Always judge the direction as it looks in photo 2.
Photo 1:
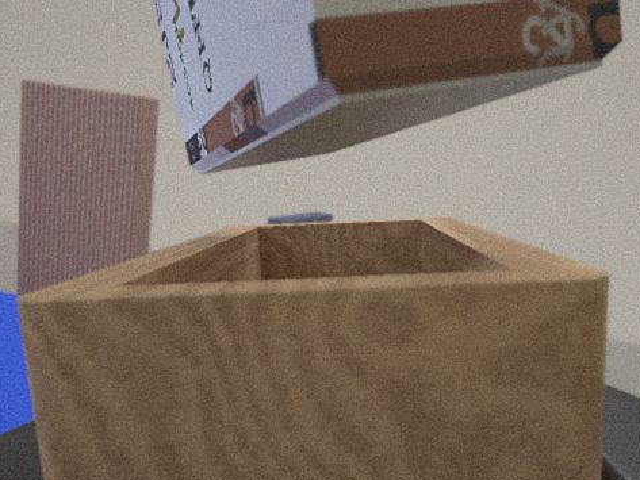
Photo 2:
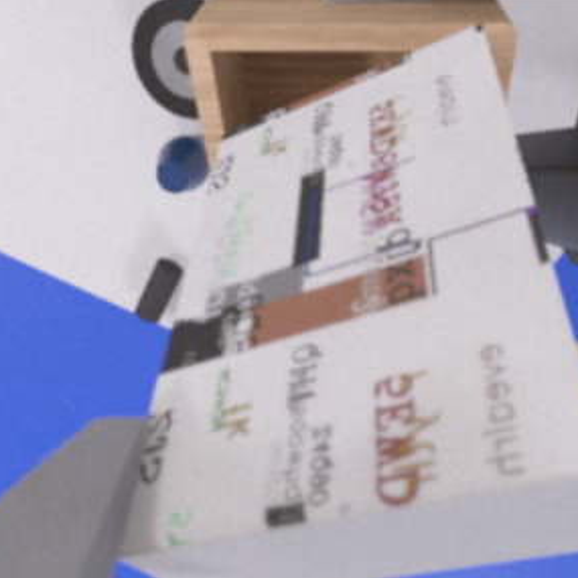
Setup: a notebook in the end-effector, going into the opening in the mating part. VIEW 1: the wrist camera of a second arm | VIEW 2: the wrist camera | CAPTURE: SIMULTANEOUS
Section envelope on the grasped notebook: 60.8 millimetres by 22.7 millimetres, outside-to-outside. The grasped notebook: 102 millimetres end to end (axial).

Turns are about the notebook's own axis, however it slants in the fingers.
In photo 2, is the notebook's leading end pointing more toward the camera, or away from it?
Away
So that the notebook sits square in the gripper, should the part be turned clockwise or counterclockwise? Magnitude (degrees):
22.1° clockwise
